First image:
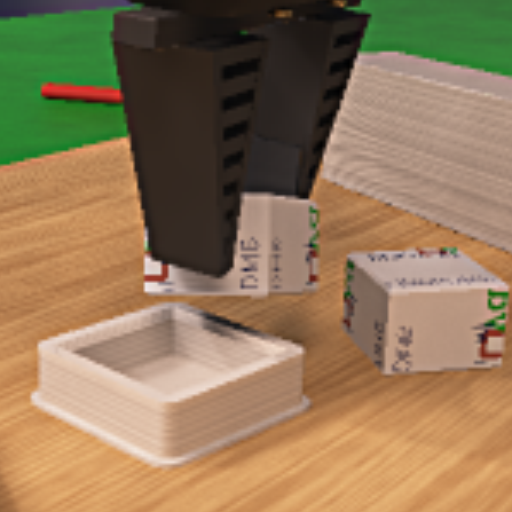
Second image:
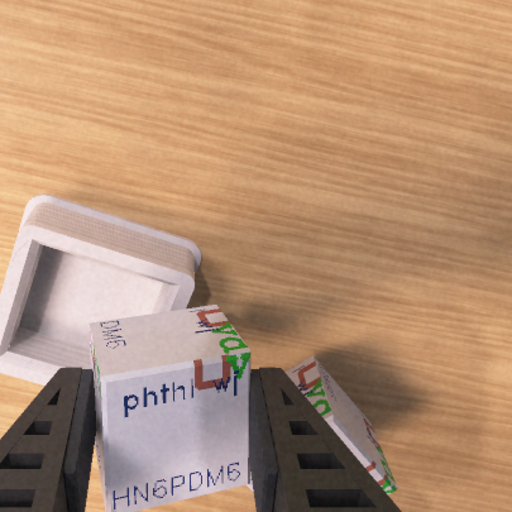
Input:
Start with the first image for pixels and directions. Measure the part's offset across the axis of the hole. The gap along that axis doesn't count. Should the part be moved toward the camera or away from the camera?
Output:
toward the camera

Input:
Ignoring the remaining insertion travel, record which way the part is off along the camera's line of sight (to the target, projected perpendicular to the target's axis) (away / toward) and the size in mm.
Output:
Away, 13.5 mm

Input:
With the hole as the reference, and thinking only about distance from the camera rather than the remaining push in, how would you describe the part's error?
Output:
Further from the camera than the target

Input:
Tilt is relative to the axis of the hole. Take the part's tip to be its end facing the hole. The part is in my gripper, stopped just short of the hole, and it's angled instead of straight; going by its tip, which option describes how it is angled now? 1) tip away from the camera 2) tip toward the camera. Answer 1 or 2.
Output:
2

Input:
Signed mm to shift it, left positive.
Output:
14.2 mm

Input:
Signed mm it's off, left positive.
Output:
-14.2 mm
